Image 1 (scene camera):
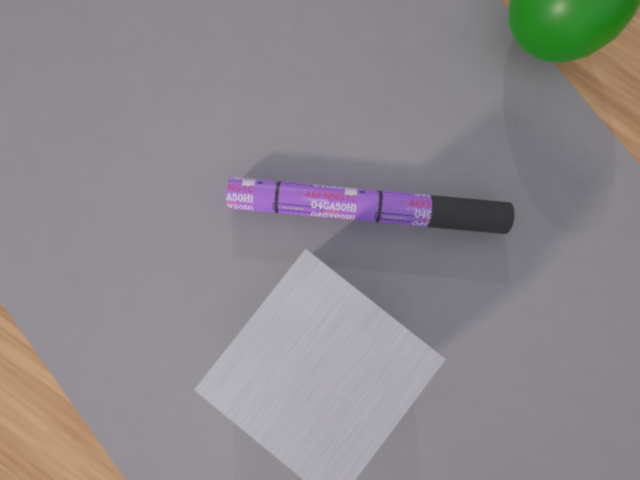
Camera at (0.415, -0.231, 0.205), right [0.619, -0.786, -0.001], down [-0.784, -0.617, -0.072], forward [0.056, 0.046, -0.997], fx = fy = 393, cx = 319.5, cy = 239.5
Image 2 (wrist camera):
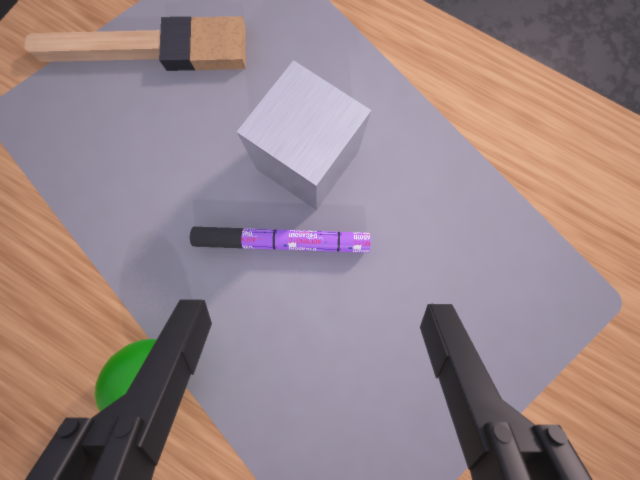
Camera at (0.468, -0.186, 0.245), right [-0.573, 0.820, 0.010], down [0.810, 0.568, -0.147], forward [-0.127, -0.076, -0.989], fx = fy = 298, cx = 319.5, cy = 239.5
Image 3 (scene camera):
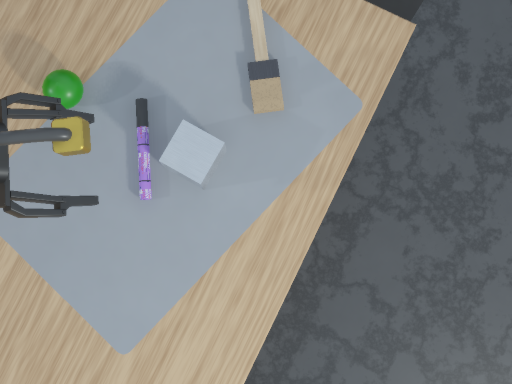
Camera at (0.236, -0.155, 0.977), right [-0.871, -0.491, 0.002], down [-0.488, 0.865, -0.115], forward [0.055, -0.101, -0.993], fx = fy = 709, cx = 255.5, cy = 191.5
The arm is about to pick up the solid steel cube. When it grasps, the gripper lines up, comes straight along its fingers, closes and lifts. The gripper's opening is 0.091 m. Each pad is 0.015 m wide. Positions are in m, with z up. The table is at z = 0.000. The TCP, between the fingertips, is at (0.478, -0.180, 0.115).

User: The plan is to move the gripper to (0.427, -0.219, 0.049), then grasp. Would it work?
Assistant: No.

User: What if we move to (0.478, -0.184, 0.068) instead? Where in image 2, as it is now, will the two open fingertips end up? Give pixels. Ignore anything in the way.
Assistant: (232, 300) and (389, 303)

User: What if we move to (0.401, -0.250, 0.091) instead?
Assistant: (209, 114) and (374, 118)

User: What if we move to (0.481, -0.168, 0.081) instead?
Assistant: (245, 323) and (415, 326)

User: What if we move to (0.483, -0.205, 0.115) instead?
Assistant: (153, 286) and (366, 289)

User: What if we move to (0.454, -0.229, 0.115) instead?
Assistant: (155, 201) and (359, 205)

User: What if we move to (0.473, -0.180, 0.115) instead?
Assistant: (215, 302) and (429, 306)

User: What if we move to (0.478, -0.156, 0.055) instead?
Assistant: (273, 325) and (421, 327)

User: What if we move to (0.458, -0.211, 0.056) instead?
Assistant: (222, 247) and (365, 249)
